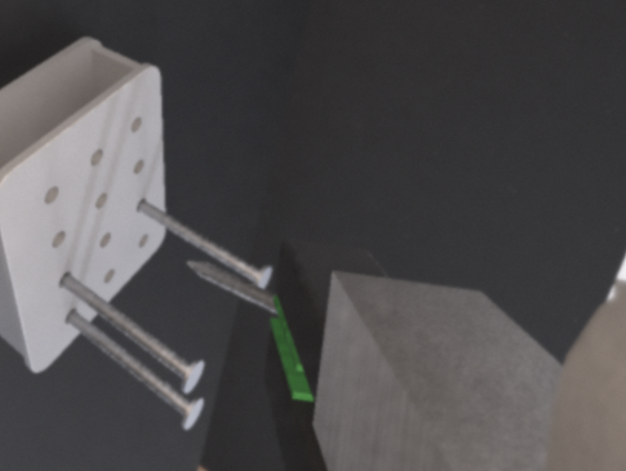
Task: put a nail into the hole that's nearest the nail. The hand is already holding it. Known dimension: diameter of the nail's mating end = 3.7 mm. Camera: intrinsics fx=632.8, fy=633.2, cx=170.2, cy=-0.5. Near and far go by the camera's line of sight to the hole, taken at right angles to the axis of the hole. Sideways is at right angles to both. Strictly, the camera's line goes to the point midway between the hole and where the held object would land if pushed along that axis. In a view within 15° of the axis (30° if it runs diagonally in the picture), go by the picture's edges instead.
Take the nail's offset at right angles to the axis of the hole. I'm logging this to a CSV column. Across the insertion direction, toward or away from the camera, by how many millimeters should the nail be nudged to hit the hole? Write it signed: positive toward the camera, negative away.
-3
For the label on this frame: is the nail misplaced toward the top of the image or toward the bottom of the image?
Bottom
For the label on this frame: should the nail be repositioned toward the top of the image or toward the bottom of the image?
Top
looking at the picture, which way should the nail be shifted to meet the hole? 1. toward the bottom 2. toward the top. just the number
2
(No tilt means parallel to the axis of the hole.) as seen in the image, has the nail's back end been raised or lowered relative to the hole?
it's been raised.
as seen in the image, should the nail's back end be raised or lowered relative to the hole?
it should be lowered.
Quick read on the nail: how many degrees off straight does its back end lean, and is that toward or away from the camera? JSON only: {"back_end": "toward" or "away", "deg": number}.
{"back_end": "toward", "deg": 14}
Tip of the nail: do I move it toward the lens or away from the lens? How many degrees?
Toward the lens, 14°
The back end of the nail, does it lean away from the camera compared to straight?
No
